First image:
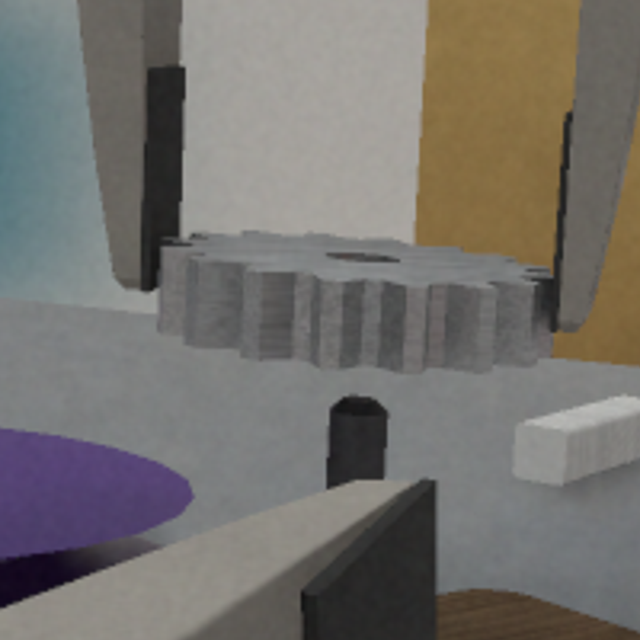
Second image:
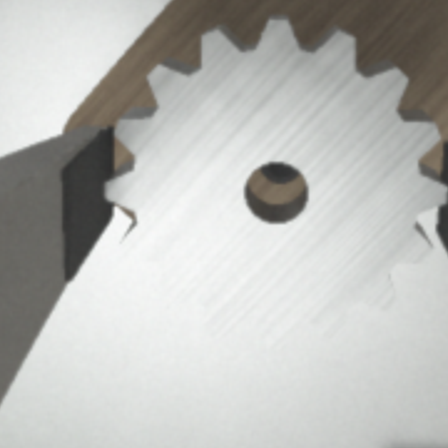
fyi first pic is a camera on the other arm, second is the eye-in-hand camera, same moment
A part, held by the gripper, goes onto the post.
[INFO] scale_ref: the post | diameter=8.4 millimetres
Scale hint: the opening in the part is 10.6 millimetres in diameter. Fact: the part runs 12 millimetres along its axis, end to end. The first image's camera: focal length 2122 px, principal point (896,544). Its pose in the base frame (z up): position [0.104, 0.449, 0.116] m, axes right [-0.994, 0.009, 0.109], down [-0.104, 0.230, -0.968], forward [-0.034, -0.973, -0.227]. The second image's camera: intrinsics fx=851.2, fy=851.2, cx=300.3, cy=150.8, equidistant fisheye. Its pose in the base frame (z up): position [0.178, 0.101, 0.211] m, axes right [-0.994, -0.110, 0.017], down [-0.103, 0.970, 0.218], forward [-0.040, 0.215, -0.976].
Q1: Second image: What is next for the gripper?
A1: It's lined up and straight, so slide it straight on.
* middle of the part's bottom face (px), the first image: (358,339)
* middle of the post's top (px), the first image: (359,399)
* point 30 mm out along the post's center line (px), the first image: (370,194)
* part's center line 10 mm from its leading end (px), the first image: (362,271)
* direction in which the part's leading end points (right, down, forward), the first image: [-0.11, 0.97, 0.23]
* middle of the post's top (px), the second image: (280,164)
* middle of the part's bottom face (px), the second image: (277,175)
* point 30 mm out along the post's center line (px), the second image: (279,210)
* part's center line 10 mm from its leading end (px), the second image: (276,190)
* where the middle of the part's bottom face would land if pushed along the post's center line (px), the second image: (277,163)
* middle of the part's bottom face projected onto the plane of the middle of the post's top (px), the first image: (355,398)

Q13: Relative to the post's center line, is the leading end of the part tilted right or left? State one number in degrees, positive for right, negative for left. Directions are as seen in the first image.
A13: -0.1
